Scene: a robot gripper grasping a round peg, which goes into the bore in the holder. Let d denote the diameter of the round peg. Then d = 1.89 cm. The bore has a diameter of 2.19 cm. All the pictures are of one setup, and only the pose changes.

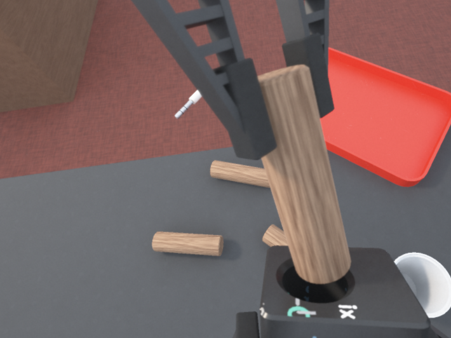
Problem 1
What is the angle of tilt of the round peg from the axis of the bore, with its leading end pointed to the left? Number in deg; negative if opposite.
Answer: -12
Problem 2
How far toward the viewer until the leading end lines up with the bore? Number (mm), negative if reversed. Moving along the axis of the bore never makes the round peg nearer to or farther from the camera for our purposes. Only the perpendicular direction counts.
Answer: 3.7
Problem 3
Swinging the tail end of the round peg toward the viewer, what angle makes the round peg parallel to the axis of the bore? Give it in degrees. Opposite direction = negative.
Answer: -12

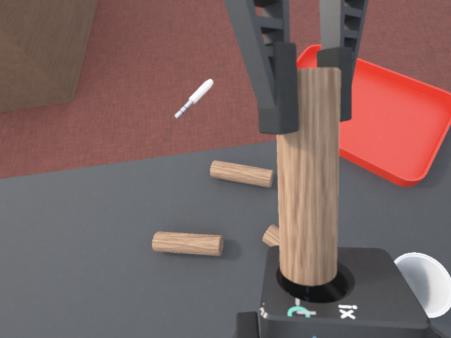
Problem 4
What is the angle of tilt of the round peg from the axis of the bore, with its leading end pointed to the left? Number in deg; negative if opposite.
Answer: 0
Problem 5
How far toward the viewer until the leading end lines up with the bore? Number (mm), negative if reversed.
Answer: 1.5
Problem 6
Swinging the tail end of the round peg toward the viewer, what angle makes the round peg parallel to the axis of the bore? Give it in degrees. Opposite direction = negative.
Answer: 0

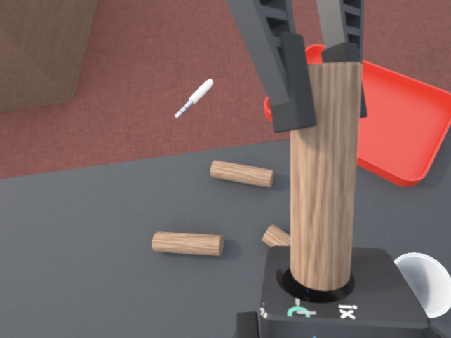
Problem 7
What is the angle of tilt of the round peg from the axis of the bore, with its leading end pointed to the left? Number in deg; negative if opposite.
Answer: 1
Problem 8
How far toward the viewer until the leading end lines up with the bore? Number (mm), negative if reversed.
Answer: -1.1
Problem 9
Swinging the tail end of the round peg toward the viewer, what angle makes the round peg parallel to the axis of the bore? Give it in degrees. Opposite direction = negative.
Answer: -2

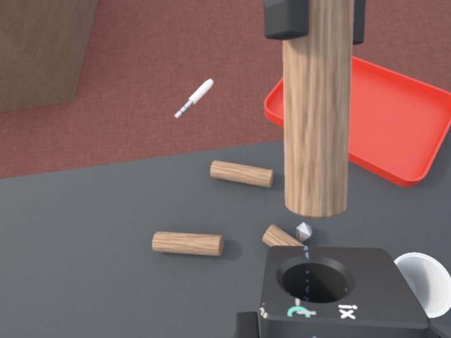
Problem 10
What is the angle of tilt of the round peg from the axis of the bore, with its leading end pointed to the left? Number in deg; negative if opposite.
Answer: 0
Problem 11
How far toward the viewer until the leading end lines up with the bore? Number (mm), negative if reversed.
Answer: 0.0
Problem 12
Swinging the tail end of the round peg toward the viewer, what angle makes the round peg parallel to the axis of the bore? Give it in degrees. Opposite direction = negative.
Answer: 0

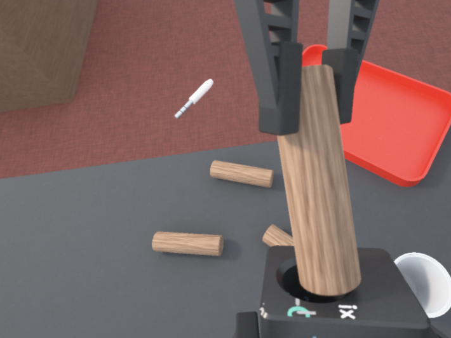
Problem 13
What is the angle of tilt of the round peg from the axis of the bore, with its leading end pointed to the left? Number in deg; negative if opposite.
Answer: -9
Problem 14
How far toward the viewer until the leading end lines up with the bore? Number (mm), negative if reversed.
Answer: -4.0
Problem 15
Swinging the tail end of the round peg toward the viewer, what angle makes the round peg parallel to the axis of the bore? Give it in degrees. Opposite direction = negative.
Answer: 6

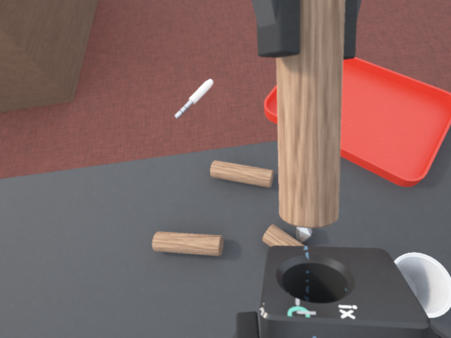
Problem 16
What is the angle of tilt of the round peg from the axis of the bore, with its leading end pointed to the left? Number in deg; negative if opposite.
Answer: 0
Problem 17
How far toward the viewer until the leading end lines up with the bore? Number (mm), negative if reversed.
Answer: 1.6
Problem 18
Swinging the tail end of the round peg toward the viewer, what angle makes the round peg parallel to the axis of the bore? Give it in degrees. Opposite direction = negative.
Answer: 0
